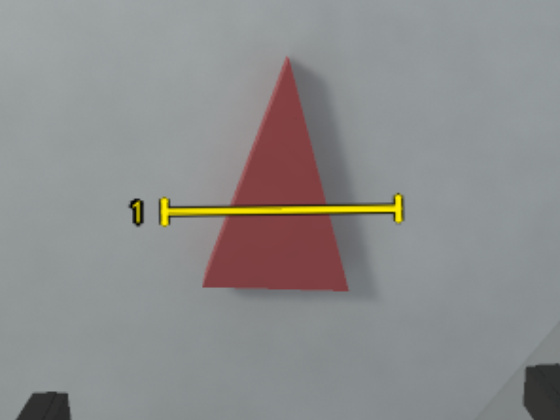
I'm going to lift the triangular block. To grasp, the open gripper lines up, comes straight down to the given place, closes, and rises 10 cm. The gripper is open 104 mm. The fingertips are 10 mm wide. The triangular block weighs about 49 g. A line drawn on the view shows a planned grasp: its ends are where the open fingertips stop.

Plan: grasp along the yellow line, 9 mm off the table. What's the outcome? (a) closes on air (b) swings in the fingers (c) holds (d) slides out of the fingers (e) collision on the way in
c
